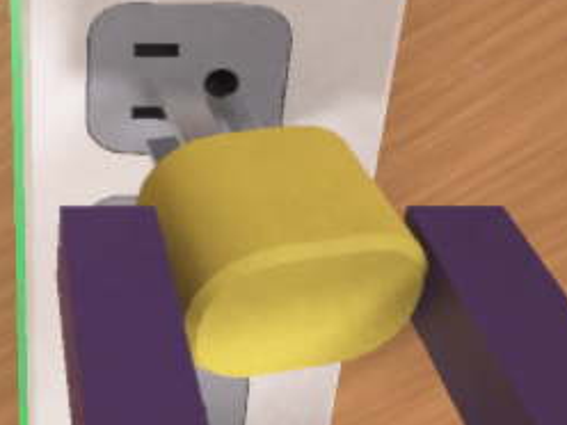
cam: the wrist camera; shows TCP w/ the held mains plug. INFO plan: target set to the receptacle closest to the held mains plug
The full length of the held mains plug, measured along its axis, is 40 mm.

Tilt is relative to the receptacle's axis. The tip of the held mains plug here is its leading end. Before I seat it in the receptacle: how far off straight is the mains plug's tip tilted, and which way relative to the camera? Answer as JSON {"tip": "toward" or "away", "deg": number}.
{"tip": "toward", "deg": 9}
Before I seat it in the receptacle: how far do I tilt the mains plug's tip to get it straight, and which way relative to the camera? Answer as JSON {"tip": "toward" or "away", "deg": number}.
{"tip": "away", "deg": 9}
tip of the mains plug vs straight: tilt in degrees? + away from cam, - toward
-9°
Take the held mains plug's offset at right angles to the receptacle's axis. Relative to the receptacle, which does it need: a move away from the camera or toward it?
toward
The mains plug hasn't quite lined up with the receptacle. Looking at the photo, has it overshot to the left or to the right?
It has overshot to the right.
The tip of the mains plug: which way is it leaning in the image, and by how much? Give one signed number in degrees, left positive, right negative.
13°
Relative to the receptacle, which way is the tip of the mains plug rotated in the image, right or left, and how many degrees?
Left, 13 degrees
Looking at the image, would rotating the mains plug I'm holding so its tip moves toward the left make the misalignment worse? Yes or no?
Yes
